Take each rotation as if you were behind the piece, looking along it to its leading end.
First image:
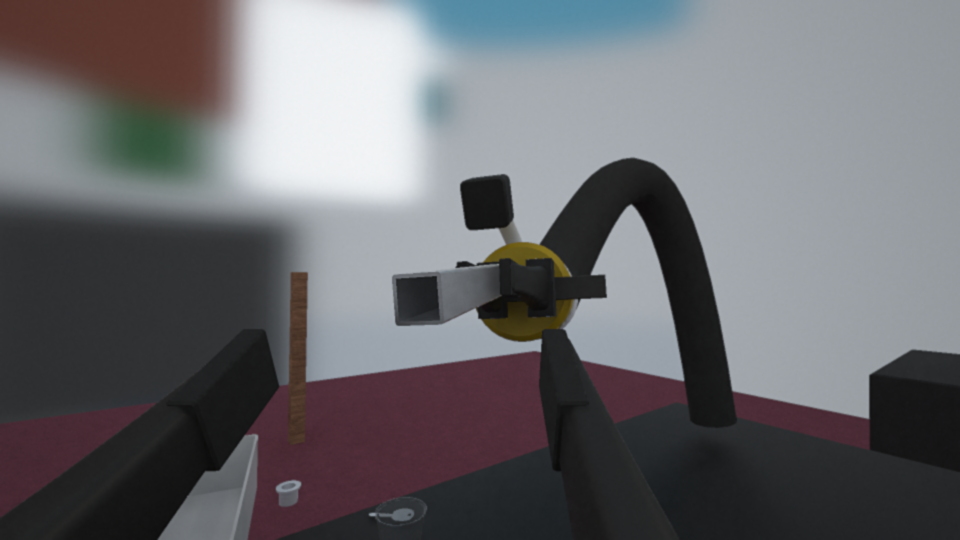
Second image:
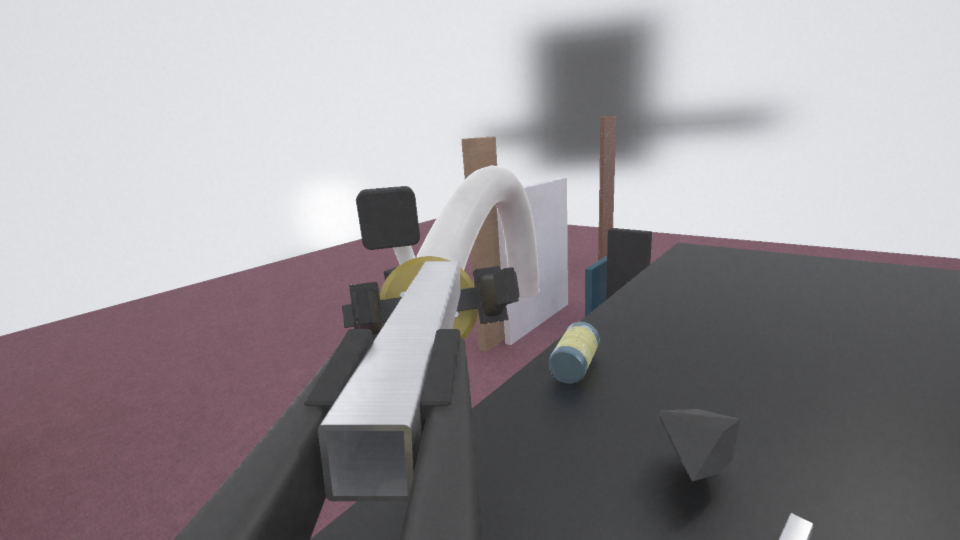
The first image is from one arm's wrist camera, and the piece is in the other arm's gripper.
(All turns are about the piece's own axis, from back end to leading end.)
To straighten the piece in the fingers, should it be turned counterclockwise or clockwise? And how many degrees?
0°
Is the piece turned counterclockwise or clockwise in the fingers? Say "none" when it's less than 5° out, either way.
none
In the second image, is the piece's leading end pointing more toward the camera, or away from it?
Away
